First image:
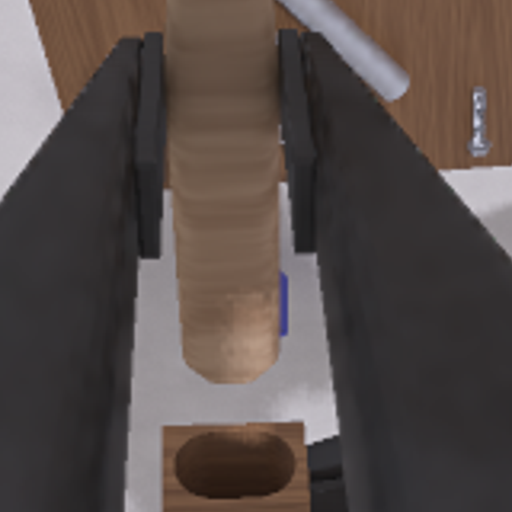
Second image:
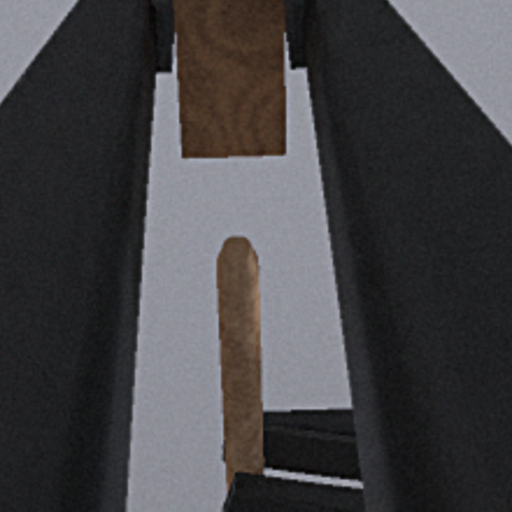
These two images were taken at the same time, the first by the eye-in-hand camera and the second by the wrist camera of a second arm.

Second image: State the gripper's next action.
It's lined up and straight, so push it straight in.
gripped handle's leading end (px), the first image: (231, 371)
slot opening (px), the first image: (234, 464)
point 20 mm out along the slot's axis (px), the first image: (231, 378)
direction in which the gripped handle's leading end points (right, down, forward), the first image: [0.01, 0.80, 0.60]
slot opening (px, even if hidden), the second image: (233, 126)
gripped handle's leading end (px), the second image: (237, 248)
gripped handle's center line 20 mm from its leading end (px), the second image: (240, 346)
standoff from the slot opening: 21.6 mm
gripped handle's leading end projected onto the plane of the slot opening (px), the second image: (233, 126)
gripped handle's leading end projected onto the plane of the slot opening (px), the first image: (234, 464)
